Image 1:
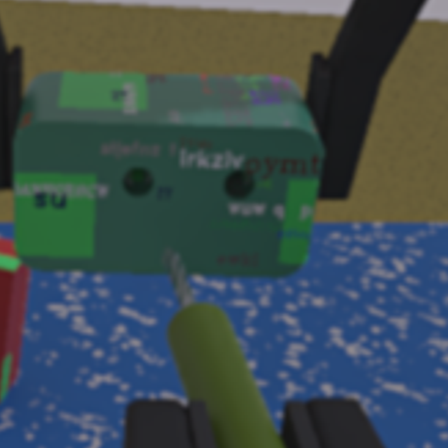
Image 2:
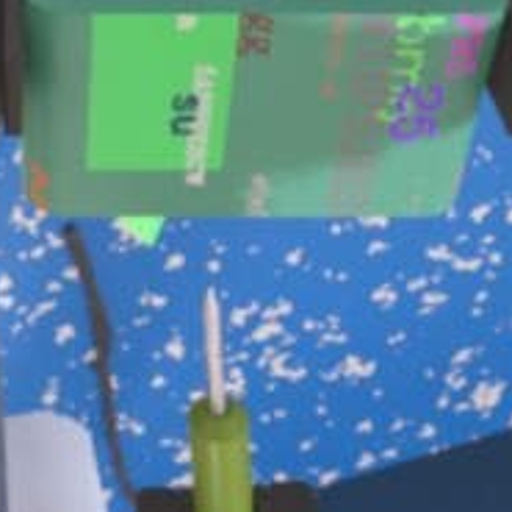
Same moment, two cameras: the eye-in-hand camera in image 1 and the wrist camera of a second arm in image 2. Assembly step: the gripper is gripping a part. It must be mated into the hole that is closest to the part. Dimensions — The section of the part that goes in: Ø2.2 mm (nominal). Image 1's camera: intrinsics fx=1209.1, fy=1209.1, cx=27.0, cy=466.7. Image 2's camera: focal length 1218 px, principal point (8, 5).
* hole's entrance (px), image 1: (138, 182)
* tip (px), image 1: (166, 247)
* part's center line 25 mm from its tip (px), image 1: (198, 330)
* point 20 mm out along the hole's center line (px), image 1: (139, 232)
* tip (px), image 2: (210, 287)
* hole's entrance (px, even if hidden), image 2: (194, 160)
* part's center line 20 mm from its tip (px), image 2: (216, 392)
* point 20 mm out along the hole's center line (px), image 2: (181, 286)
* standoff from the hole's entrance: 22 mm
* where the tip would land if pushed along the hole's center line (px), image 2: (226, 152)
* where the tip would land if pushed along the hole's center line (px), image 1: (162, 191)
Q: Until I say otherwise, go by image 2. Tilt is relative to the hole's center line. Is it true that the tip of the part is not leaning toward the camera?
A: No
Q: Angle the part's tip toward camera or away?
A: away
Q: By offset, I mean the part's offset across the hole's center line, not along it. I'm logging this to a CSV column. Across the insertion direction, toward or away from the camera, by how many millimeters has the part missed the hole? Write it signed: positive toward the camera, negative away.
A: -2
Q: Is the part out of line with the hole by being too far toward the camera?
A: No
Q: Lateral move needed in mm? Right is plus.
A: -4 mm
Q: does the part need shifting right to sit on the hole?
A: no
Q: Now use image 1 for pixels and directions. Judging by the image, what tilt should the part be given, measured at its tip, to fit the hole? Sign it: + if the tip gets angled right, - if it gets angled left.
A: 7°
